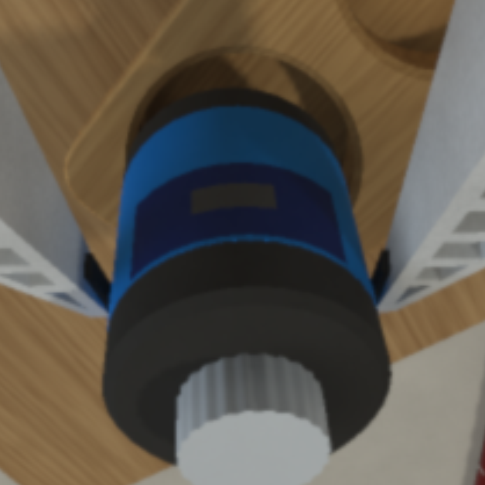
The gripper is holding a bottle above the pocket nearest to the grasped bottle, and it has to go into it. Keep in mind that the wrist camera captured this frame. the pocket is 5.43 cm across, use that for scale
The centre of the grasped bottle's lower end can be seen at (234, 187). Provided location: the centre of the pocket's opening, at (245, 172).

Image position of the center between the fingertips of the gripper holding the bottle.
(243, 303)
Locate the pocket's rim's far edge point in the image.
(239, 269)
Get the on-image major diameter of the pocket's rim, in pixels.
222 px
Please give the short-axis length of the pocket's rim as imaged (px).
212 px
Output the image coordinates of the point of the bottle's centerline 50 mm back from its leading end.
(245, 335)
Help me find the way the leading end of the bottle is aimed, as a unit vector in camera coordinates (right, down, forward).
[-0.10, -0.75, 0.65]
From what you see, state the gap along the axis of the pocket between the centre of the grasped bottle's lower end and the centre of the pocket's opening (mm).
5.0 mm
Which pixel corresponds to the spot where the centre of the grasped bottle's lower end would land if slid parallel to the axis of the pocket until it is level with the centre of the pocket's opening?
(234, 179)
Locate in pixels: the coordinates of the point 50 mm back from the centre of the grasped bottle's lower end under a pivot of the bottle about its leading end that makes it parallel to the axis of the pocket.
(226, 295)
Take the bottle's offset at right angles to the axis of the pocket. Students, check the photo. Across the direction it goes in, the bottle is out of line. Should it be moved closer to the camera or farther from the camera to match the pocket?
Closer
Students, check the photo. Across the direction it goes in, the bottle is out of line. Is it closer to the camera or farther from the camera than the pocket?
Farther
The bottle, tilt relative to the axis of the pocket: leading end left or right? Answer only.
left
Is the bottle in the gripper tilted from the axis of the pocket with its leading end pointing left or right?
left
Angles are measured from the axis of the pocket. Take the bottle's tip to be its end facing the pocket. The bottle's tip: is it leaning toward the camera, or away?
toward
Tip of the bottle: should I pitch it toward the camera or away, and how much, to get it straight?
Away, 11°
